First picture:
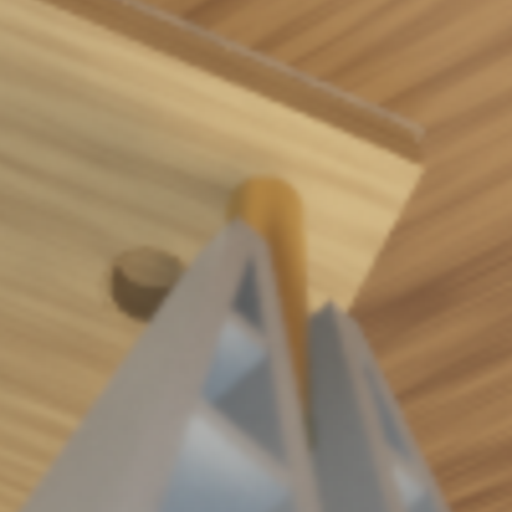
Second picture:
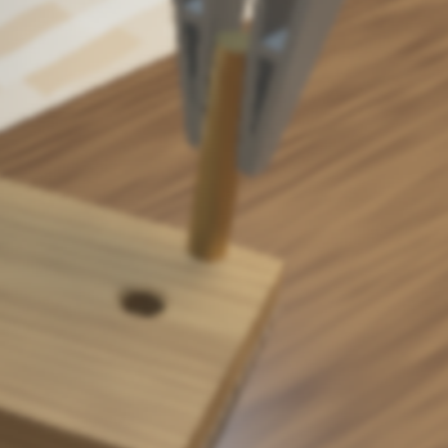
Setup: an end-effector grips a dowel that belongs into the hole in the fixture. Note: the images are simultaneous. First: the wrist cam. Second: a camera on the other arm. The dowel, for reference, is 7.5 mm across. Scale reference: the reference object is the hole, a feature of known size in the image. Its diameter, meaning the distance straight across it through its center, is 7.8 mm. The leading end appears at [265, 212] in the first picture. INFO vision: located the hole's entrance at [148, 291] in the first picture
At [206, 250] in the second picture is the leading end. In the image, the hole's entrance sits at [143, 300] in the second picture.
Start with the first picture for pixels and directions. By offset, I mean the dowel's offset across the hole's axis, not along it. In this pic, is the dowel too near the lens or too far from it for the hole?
Too near
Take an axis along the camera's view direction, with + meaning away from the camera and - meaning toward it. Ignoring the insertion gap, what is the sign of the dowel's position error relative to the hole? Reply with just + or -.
-
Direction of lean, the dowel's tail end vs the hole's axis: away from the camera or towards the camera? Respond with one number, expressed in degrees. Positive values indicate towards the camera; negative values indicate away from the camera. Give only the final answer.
0
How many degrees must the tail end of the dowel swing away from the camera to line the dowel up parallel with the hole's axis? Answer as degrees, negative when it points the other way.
0
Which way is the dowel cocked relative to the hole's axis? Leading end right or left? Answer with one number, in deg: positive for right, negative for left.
0
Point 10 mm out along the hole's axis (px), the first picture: [140, 337]
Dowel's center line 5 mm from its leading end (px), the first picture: [265, 234]
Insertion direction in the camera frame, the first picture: [-0.01, -0.45, 0.89]
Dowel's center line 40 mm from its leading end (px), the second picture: [237, 49]
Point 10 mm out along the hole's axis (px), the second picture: [149, 252]
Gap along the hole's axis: 3.8 mm
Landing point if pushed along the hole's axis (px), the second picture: [203, 268]
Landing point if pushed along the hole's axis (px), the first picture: [265, 197]
